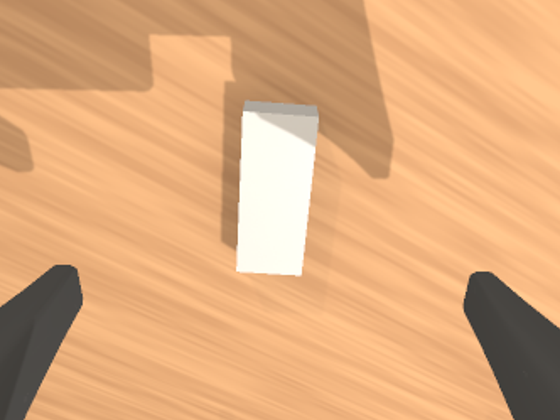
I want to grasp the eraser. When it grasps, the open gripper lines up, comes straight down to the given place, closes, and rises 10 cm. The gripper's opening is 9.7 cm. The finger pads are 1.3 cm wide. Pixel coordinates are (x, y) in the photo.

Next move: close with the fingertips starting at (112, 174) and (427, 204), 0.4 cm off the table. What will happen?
It's held firmly, and lifts cleanly.
